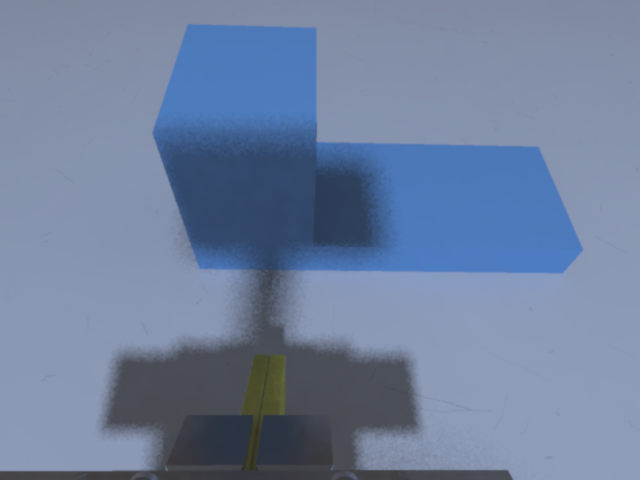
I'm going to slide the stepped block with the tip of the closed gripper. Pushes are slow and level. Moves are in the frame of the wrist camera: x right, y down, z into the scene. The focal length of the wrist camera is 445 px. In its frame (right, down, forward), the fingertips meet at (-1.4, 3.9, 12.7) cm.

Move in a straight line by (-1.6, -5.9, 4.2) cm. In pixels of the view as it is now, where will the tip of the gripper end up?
(239, 189)

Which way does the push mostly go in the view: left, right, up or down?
up

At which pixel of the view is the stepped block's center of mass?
(322, 174)

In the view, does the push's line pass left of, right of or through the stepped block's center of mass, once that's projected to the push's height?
Left of it

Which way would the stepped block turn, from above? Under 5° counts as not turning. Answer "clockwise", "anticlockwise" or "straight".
clockwise
